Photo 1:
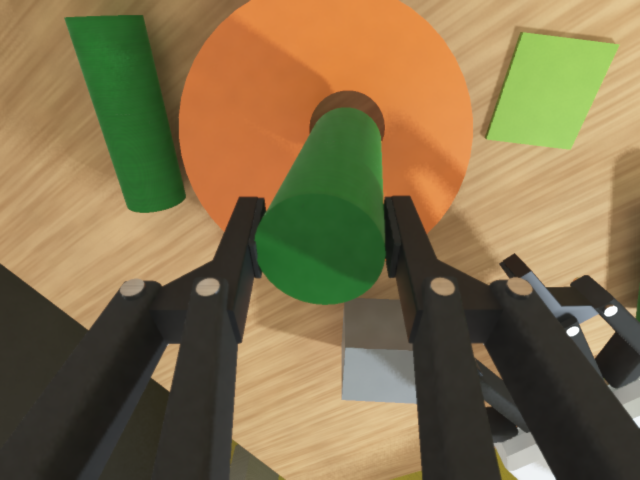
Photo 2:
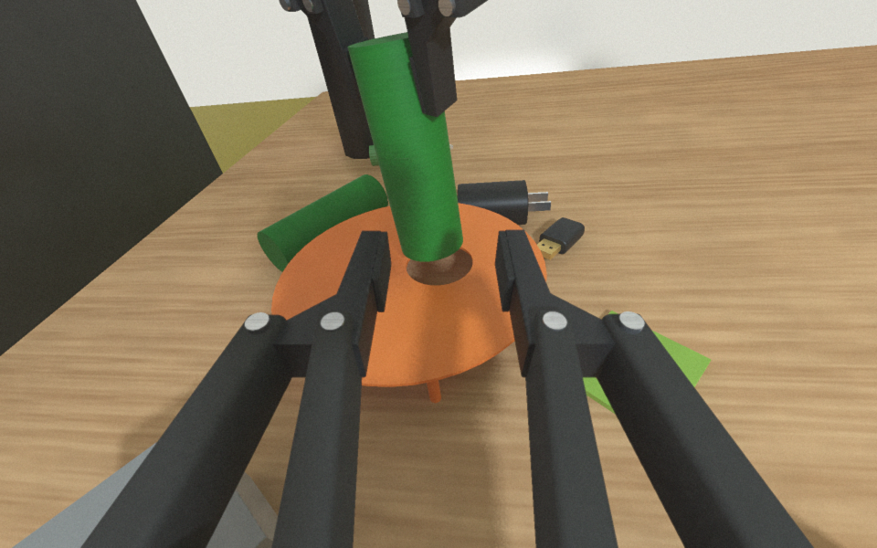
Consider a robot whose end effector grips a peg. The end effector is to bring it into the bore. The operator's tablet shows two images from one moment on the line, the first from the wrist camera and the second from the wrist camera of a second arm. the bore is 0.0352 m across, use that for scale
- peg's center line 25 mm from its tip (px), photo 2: (422, 197)
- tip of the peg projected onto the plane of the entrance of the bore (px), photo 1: (344, 135)
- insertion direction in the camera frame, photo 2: [0.10, 0.76, 0.64]
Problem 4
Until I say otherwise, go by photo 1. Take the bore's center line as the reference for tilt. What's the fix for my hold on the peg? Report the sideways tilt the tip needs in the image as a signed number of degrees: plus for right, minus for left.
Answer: -5°
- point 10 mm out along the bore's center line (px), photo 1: (347, 136)
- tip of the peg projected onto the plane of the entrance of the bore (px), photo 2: (435, 264)
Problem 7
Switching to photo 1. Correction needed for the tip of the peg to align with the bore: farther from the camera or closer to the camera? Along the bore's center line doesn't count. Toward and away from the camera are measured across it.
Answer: closer
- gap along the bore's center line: 13.8 mm
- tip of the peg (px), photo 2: (432, 243)
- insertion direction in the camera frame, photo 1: [0.05, -0.52, 0.86]
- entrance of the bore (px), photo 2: (439, 263)
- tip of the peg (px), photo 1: (345, 144)
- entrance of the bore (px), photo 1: (346, 130)
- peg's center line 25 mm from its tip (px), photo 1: (340, 163)
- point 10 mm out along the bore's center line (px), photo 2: (437, 247)
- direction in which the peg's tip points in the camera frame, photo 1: [0.13, -0.51, 0.85]
